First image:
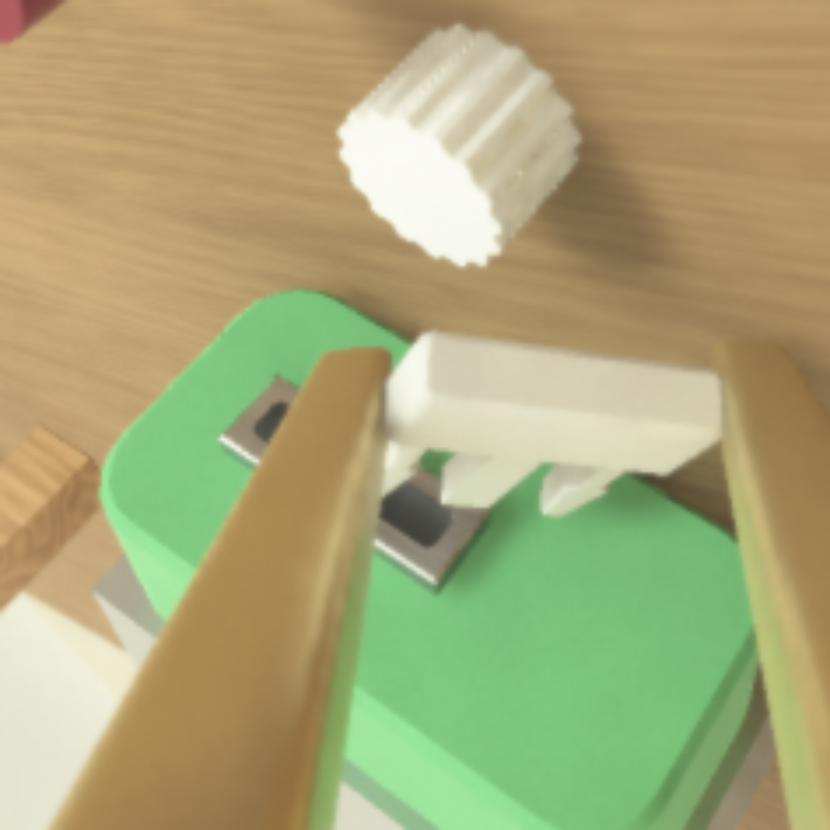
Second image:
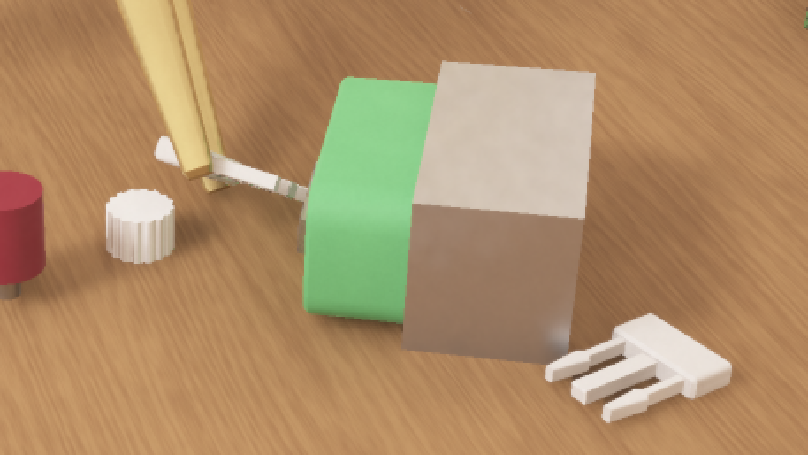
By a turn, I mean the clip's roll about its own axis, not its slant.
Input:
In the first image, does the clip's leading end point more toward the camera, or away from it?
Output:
Away
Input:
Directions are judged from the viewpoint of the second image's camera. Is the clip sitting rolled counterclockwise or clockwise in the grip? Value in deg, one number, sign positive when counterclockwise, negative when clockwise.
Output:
2
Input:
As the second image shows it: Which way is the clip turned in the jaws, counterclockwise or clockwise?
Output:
Counterclockwise
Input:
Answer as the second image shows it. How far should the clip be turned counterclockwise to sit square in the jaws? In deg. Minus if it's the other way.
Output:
-2
